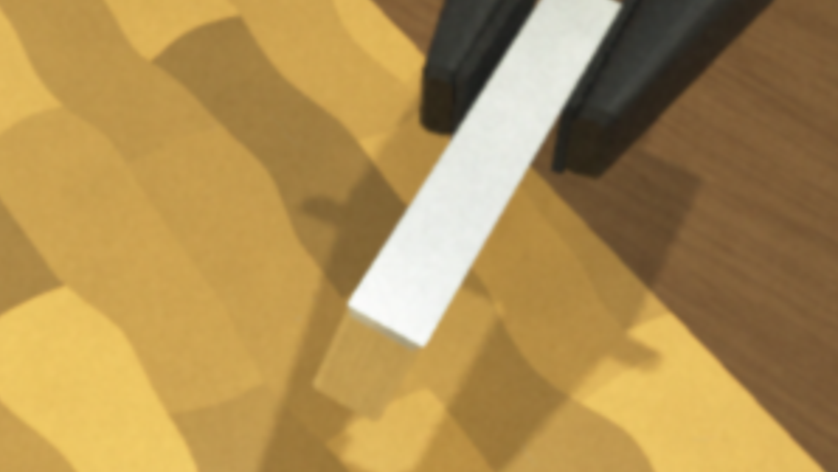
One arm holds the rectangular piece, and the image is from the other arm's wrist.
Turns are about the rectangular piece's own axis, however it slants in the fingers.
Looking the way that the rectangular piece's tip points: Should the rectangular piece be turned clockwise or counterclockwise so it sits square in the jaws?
clockwise
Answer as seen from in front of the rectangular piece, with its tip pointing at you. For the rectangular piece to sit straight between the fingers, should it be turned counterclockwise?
yes
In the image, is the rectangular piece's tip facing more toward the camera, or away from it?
toward
